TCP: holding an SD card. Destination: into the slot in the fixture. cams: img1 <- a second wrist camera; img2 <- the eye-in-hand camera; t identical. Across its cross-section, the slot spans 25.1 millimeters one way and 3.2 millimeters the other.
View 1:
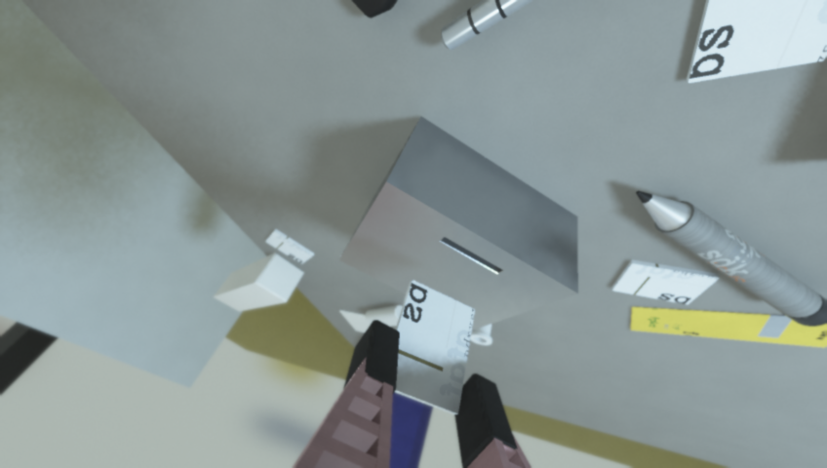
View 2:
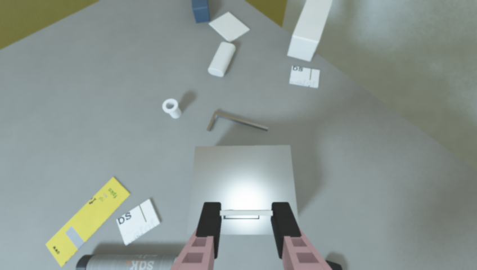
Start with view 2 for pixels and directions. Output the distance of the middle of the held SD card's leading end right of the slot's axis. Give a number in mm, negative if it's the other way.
5

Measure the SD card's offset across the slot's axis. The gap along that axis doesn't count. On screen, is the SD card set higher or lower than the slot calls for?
higher

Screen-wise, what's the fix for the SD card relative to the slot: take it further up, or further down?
Take it further down on the screen.
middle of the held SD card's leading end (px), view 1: (443, 295)
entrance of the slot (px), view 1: (472, 256)
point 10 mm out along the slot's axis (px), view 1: (466, 279)
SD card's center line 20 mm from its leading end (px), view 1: (429, 356)
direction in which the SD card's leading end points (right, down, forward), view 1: [0.26, -0.78, 0.57]
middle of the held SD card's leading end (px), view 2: (248, 211)
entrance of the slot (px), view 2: (241, 216)
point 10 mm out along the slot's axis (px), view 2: (240, 217)
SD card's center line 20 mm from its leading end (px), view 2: (247, 212)
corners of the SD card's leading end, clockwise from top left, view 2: (229, 209), (268, 209), (268, 213), (229, 213)
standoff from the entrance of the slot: 17 mm
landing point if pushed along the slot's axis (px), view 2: (248, 210)
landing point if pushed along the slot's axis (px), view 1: (454, 253)

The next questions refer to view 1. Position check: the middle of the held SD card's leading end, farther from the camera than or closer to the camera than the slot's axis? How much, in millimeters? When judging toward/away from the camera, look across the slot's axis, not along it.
2 mm farther

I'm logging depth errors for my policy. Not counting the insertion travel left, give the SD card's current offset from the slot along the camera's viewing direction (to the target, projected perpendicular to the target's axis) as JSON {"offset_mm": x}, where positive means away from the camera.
{"offset_mm": 2}

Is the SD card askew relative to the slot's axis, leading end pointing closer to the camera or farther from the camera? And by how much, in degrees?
1.2° closer
